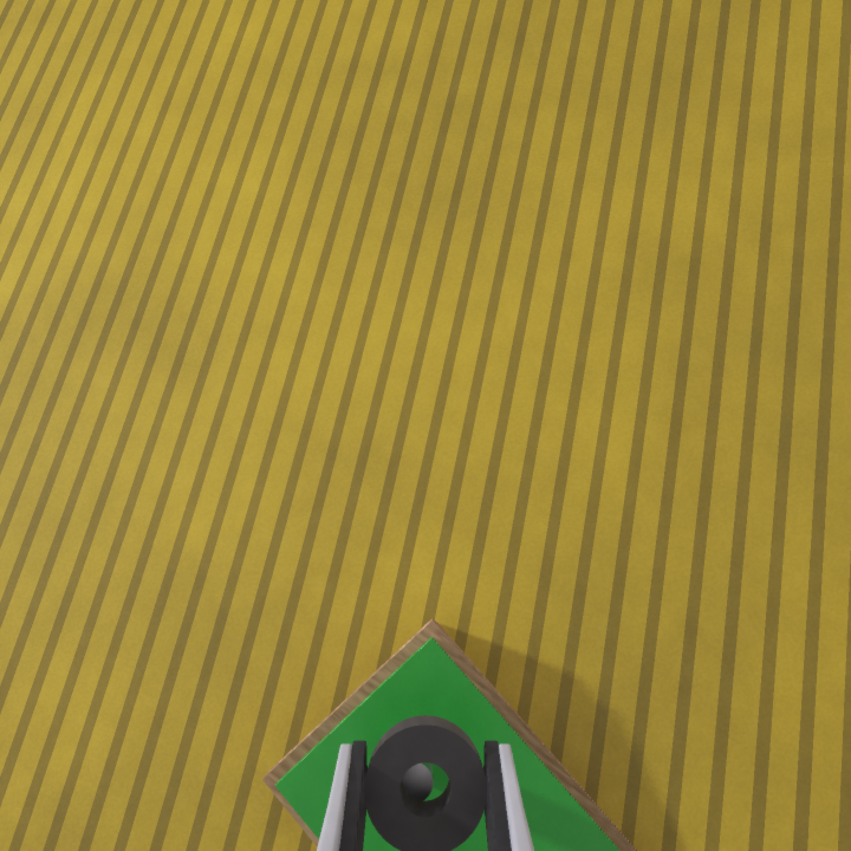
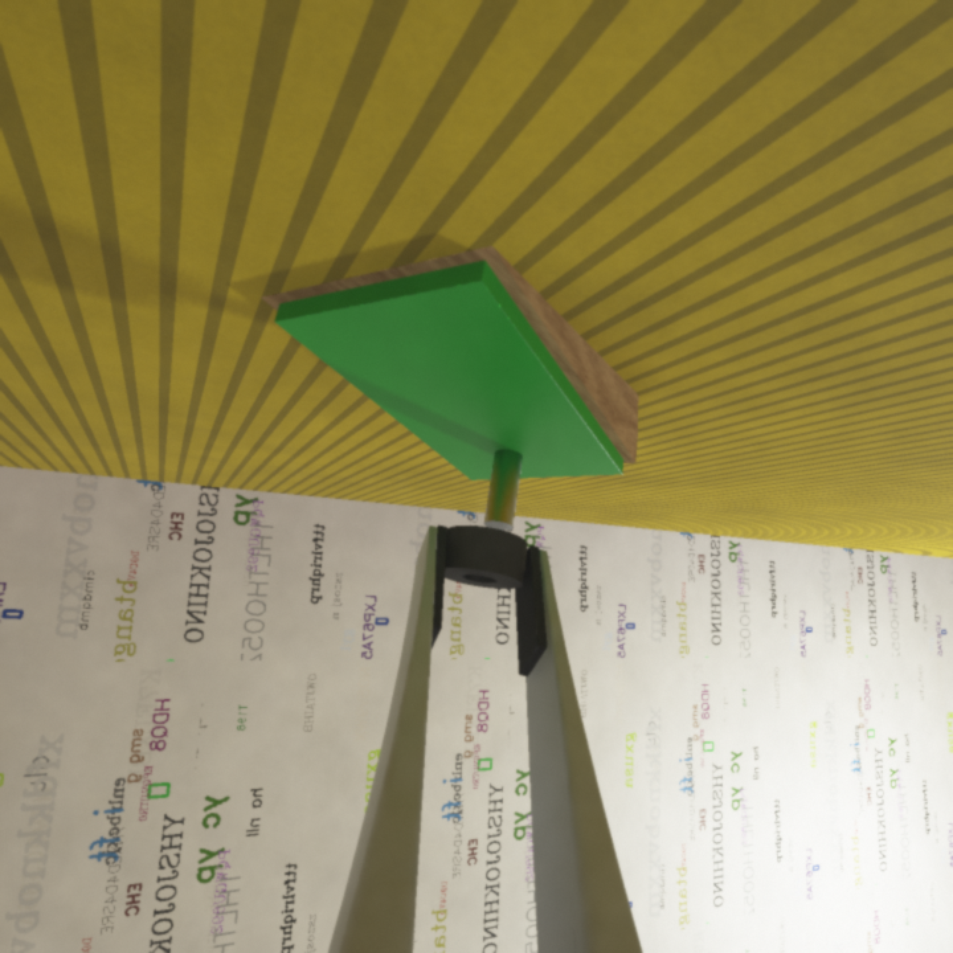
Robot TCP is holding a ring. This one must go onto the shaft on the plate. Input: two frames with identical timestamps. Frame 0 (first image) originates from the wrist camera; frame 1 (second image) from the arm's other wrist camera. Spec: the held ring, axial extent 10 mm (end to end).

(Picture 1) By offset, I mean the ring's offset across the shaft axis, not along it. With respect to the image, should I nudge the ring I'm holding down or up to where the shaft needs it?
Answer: down
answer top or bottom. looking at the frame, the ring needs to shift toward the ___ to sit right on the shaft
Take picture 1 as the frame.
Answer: bottom
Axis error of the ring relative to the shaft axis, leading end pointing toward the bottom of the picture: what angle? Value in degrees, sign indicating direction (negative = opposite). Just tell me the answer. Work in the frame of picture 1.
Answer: 1
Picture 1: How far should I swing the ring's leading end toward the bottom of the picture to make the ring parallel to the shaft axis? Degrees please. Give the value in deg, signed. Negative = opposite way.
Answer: -1
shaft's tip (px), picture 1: (413, 782)
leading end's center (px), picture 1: (425, 775)
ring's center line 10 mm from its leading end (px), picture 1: (425, 789)
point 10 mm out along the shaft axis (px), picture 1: (412, 797)
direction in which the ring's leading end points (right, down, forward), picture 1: [0.00, 0.20, 0.98]
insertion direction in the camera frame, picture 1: [0.00, 0.19, 0.98]
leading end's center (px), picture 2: (485, 537)
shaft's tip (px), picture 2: (498, 525)
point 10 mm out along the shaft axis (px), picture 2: (492, 565)
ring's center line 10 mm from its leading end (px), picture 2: (479, 577)
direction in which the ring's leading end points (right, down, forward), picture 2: [0.15, -0.93, 0.33]
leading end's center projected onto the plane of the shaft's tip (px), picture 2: (487, 525)
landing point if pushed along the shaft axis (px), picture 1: (425, 771)
